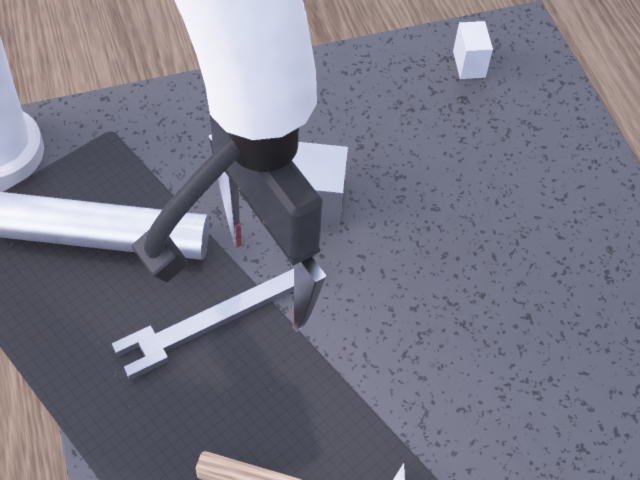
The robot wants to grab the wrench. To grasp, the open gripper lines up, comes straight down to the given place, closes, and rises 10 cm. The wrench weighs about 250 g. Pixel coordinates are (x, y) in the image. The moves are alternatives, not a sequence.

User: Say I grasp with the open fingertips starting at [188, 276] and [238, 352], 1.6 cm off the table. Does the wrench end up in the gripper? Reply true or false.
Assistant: false

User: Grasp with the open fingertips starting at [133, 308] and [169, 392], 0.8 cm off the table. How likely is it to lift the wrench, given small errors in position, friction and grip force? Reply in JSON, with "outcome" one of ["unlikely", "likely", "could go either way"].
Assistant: {"outcome": "could go either way"}
